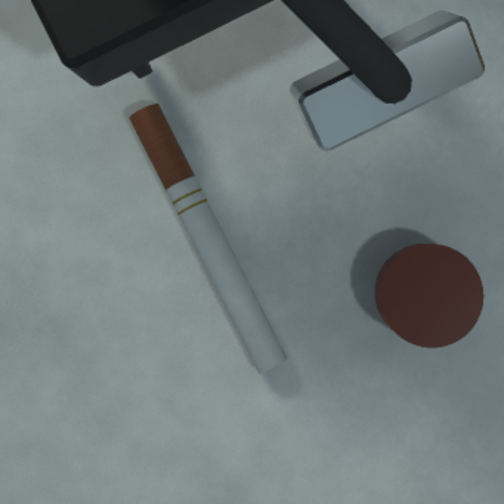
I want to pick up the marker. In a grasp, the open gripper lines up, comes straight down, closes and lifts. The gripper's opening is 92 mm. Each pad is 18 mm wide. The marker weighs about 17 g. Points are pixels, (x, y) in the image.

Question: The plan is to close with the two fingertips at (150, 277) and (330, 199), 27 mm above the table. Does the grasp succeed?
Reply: No.
